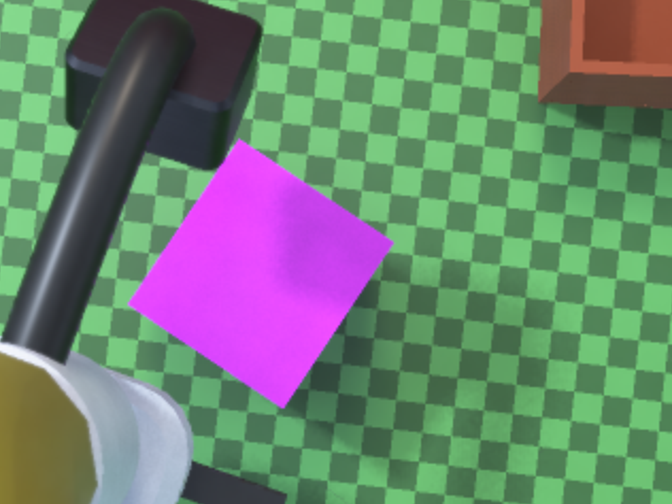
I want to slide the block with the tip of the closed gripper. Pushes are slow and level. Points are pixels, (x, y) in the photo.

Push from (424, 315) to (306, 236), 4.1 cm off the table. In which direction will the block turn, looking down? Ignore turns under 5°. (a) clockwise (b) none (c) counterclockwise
c
